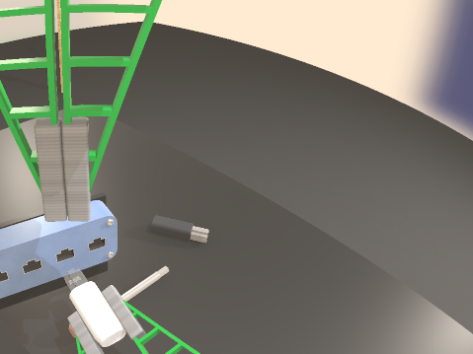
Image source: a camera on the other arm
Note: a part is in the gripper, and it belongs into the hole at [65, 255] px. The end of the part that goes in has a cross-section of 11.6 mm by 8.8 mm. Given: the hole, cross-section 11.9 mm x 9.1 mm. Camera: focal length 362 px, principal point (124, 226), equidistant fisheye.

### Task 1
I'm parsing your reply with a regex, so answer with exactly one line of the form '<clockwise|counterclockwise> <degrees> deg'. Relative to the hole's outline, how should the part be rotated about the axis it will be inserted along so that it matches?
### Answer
clockwise 7.8 deg
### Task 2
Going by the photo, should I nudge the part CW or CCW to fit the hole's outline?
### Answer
Nudge it 7.8° CW.
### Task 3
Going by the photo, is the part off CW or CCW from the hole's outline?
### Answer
It's off 7.8° CCW.
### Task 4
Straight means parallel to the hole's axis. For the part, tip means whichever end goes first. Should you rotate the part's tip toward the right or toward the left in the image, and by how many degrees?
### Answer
Toward the right, 2.1°
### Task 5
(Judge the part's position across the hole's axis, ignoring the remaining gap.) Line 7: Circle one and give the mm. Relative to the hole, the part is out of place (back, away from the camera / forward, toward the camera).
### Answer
Back, away from the camera, 8 mm
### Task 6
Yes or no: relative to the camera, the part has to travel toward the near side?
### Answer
Yes
